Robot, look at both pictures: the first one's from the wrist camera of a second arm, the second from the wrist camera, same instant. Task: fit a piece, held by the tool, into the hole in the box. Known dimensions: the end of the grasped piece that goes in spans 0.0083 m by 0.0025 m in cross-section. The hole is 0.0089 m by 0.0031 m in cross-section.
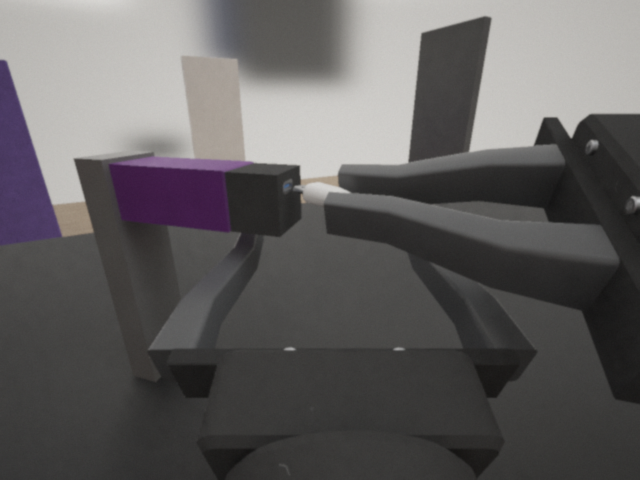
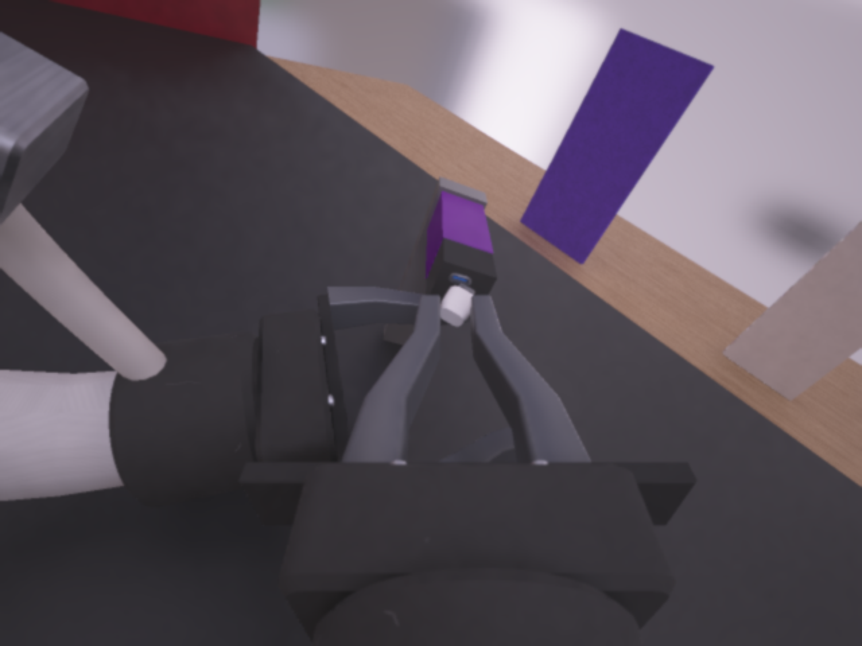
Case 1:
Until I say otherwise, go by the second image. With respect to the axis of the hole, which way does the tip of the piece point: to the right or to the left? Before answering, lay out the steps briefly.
Tip at (466, 288)
20 mm back along its center line: (453, 312)
If it were straight, that would be at (469, 314)
The difference has a component of 15.3 px to the left
At about 2.36 px/mm, that's 15.3 / 2.36 = 6.5 mm
Its tail end leans asin(6.5 / 20) = 19° that way, so its tip points to the right
So: right
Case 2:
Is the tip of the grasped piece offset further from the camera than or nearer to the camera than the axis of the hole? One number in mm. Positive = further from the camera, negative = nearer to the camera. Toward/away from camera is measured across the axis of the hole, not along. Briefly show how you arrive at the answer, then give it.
The second image: tip at (466, 288), hole at (460, 279)
The first image: tip at (298, 188), hole at (287, 186)
Let g be the gap along the axis, d the offset away from the second image's camera, and s the offset to the right in the second image
s ≈ 2.8 mm
In the second image it looks 4.2 mm out along the axis: 0.54 g + 0.84 d - 0.01 s = 4.2
In the first image it looks 4.8 mm out along the axis: 0.93 g + 0.24 d + 0.29 s = 4.8
Solving: g = 3.6 mm, d = 2.7 mm
So: 2.7
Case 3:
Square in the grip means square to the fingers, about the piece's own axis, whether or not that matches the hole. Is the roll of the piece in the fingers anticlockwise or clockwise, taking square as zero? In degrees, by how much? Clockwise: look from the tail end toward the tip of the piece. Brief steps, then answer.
Across its tip, its midline runs from (459, 284) to (474, 292)
Square in the fingers, that would run from (458, 286) to (475, 290)
So it's rolled about 24° clockwise
So: 24° clockwise
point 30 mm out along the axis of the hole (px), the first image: (357, 191)
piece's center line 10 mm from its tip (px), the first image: (317, 193)
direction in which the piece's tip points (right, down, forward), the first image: [-0.81, -0.30, 0.51]
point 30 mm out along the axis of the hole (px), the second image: (463, 319)
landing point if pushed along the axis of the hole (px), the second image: (466, 284)
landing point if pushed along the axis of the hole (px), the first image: (291, 187)
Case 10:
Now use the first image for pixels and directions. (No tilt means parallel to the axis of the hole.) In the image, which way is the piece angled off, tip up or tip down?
Tip up
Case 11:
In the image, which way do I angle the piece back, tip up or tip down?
Tip down
